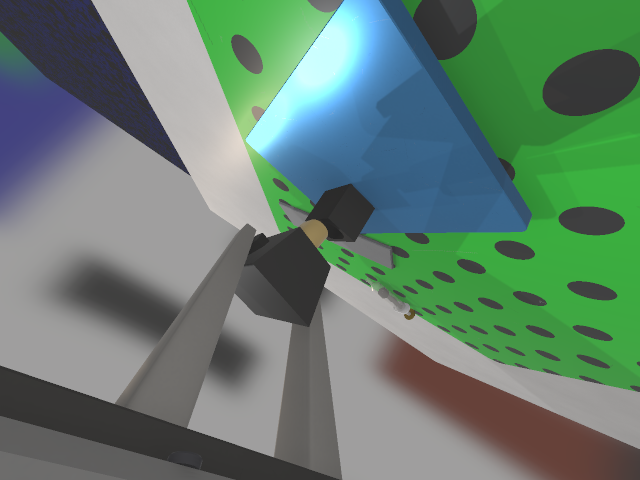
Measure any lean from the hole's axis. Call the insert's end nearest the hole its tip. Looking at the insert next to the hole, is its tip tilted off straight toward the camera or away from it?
Its tip is tilted off away from the camera.

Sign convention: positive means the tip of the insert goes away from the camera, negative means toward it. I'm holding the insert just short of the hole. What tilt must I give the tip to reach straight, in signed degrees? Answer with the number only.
-16

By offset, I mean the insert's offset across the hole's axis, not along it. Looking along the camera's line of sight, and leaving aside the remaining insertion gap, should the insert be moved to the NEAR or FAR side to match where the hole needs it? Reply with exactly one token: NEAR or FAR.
FAR

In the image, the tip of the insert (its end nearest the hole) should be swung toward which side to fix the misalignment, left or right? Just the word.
left

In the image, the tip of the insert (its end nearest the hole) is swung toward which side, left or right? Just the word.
right

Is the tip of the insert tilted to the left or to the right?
The tip is tilted to the right.

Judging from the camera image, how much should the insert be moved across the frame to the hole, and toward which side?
6.0 mm toward the right

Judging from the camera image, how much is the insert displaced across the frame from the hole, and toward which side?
6.0 mm toward the left
